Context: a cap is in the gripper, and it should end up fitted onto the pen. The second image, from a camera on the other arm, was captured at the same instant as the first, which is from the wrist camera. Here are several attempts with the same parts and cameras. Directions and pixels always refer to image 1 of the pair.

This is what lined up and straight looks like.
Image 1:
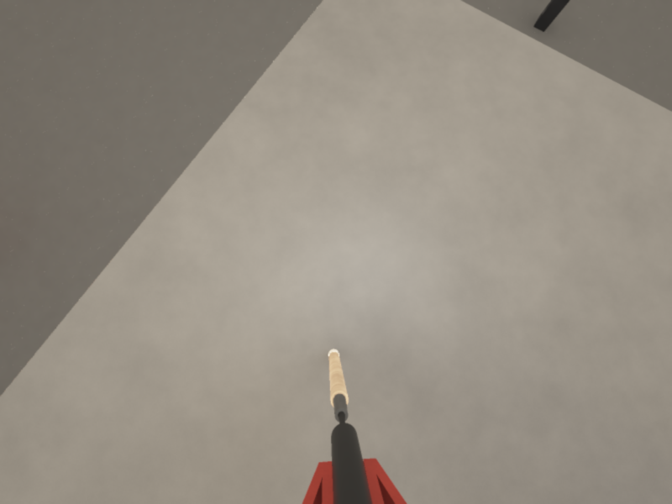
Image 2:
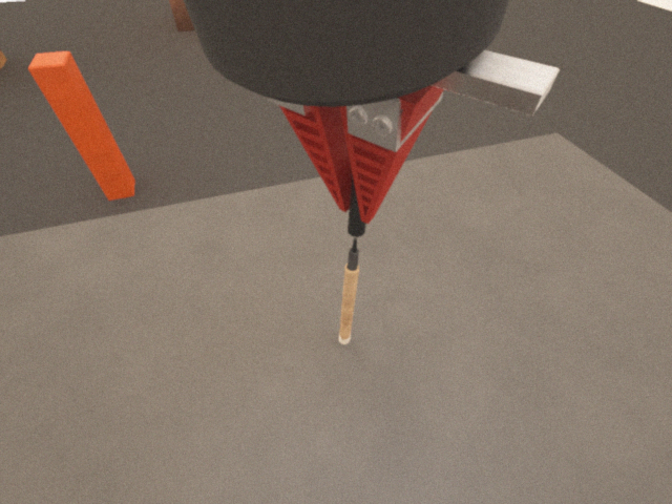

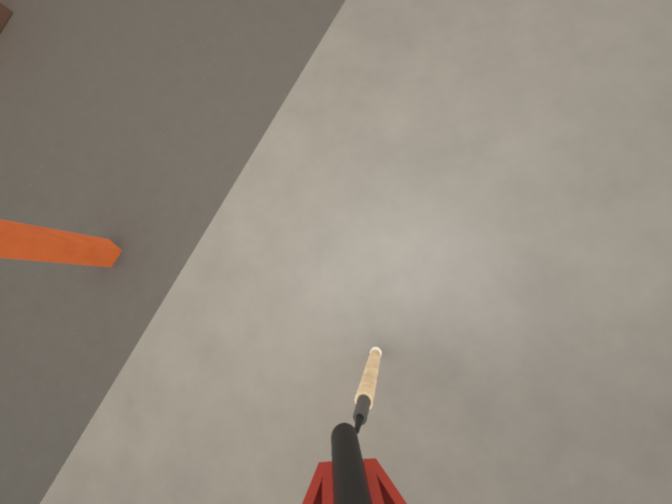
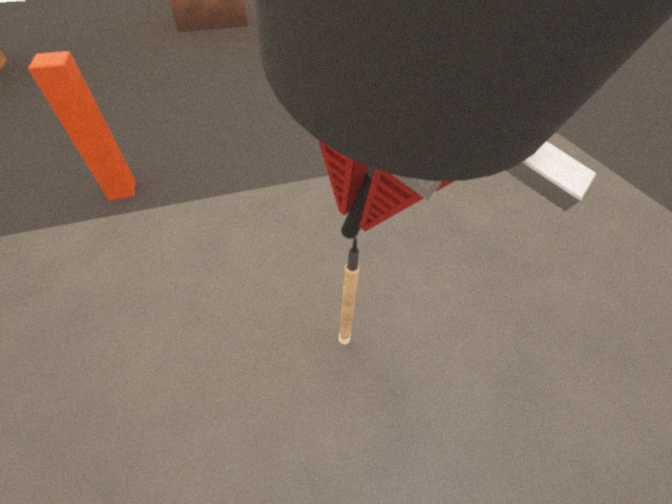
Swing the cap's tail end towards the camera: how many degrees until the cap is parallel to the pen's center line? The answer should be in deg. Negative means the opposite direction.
-6
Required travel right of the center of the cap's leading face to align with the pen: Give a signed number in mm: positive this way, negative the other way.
+3.6

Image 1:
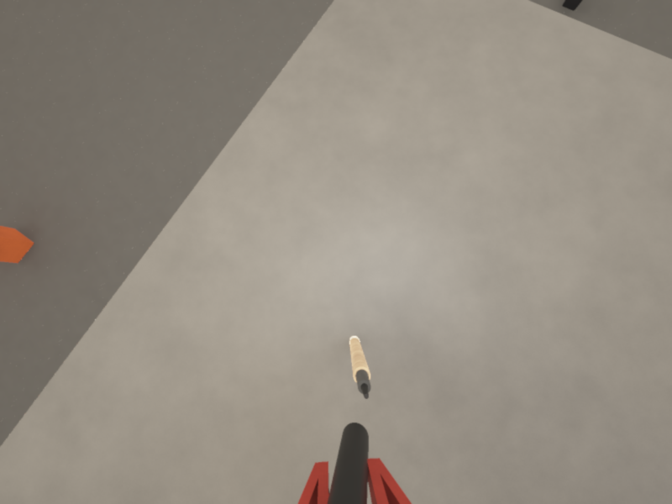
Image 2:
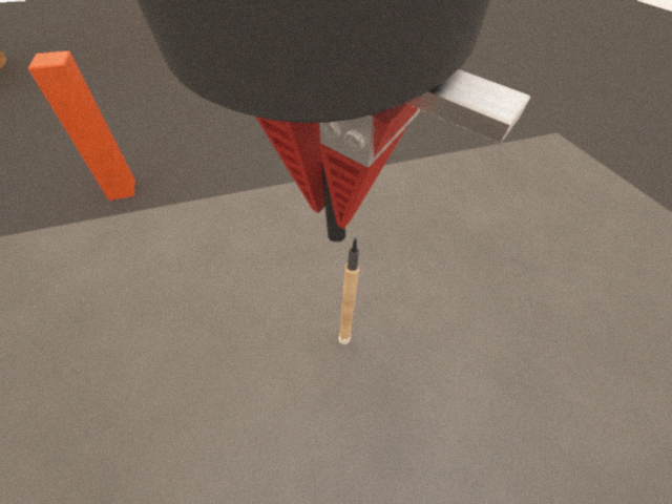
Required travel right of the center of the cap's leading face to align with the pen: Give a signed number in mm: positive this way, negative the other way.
+6.0

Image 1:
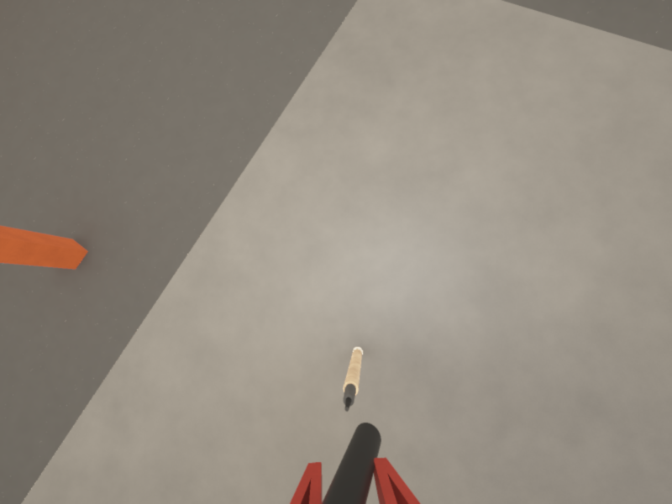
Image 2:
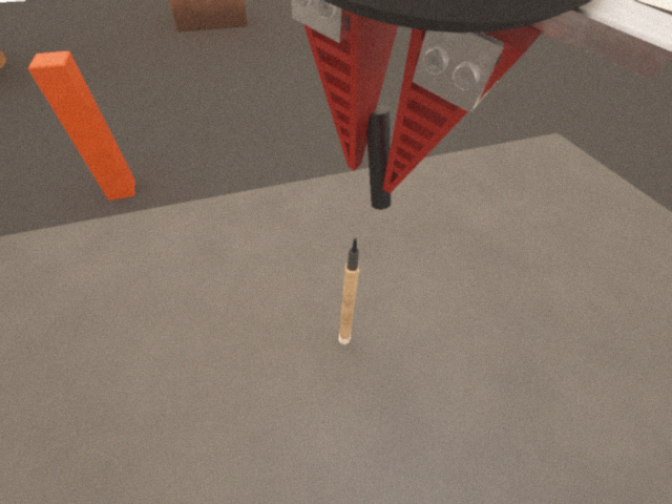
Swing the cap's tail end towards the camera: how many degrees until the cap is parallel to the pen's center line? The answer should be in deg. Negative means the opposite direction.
+2
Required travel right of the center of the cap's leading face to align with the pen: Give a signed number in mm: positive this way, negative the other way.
-9.3
